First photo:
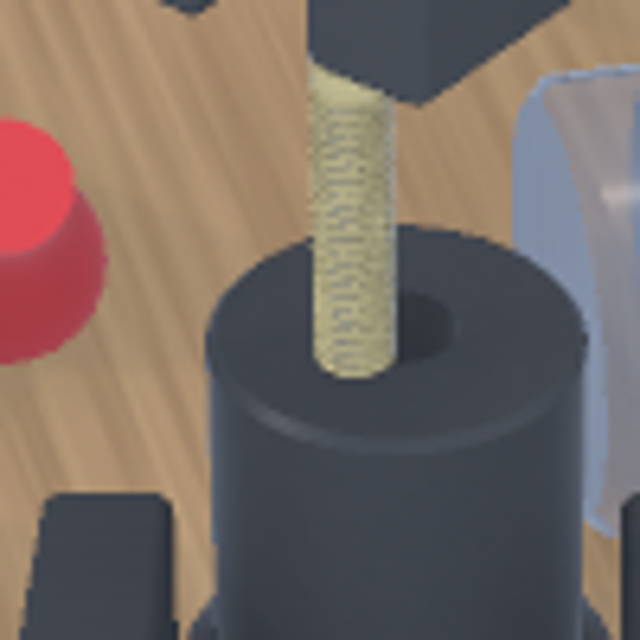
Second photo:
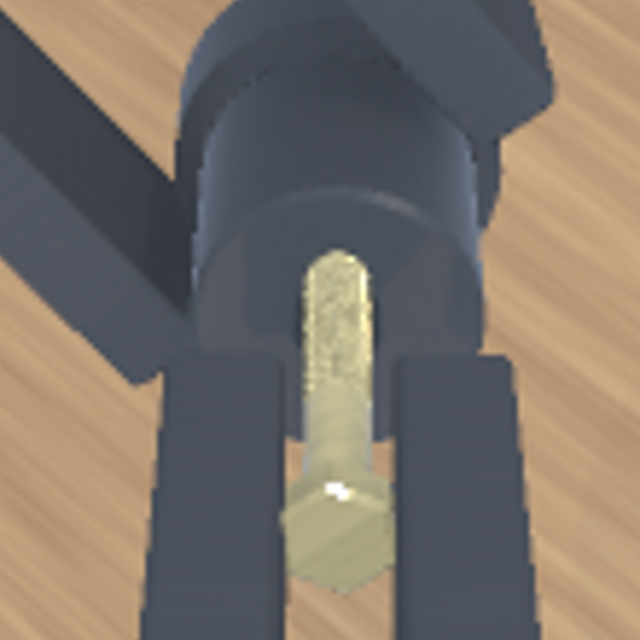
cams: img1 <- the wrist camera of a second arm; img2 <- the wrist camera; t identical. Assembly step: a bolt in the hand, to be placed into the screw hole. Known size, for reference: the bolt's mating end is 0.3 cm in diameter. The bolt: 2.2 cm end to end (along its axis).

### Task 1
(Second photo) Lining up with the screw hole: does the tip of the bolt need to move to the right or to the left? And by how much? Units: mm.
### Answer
0.0 mm
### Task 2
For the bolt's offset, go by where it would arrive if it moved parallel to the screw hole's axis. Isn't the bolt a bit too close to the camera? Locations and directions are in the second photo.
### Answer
Yes
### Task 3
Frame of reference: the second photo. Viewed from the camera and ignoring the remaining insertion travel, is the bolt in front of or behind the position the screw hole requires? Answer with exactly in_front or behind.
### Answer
in_front
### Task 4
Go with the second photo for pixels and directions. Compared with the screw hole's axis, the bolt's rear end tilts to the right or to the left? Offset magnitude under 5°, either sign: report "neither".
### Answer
neither
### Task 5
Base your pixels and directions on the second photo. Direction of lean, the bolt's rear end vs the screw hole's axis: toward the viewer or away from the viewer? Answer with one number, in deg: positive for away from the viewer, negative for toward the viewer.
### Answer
0
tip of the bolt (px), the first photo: (355, 354)
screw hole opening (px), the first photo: (396, 326)
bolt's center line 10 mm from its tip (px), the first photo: (351, 118)
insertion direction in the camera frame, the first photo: [0.02, 0.89, 0.45]
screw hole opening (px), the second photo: (337, 323)
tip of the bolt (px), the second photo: (338, 279)
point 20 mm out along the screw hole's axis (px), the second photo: (337, 568)
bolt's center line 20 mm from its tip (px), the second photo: (338, 521)
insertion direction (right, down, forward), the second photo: [0.05, -0.35, 0.94]
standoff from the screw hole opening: 0.1 mm
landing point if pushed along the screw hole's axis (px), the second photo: (338, 278)
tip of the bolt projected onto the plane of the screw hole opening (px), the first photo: (355, 357)
